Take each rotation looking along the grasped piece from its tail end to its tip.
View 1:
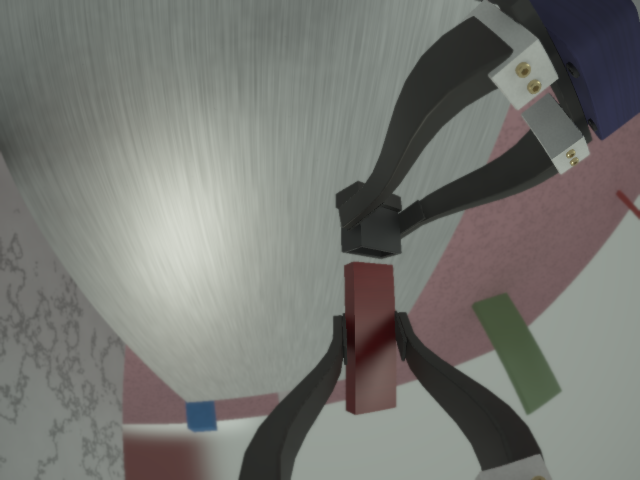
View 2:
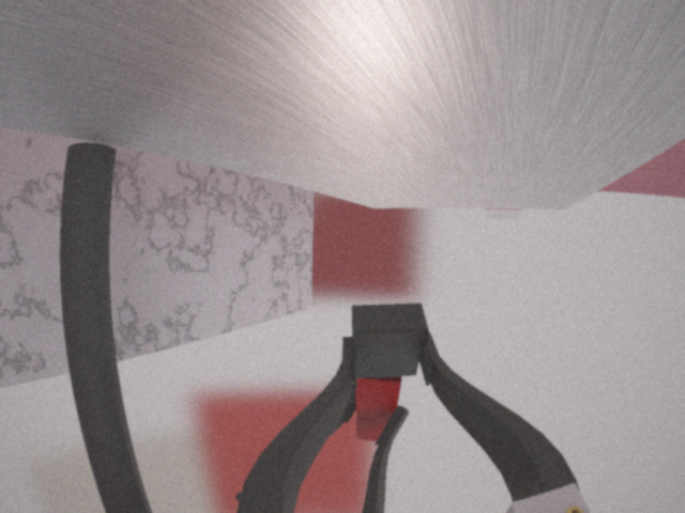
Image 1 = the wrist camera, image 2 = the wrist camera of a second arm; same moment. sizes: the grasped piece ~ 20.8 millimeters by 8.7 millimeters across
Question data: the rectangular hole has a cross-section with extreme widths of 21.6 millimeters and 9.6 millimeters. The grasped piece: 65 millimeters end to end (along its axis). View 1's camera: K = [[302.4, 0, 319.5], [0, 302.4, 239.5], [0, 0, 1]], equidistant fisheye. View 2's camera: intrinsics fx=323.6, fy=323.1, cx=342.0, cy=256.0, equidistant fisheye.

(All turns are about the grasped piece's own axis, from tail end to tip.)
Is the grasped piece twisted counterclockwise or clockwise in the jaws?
Clockwise

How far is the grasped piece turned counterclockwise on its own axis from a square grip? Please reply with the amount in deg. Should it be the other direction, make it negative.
-27
